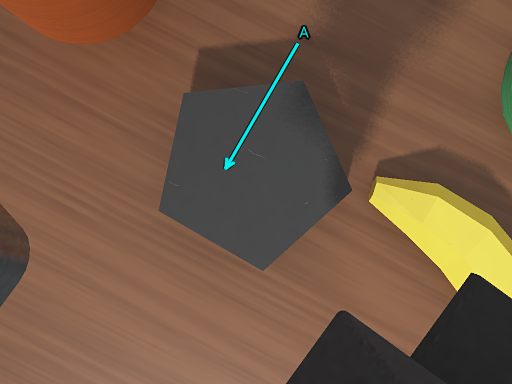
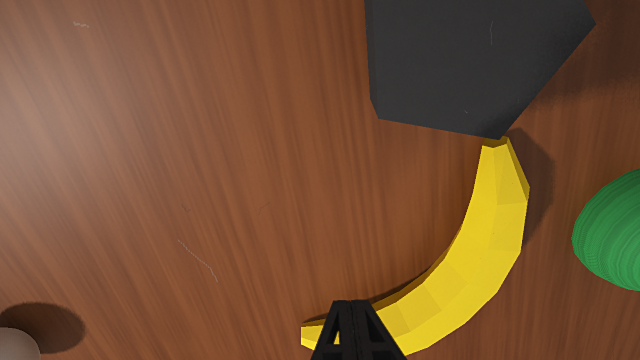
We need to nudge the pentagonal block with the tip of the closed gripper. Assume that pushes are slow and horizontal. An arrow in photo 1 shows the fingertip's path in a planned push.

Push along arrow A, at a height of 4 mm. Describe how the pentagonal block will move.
It slides, and turns counterclockwise by about 20° (seen from above).
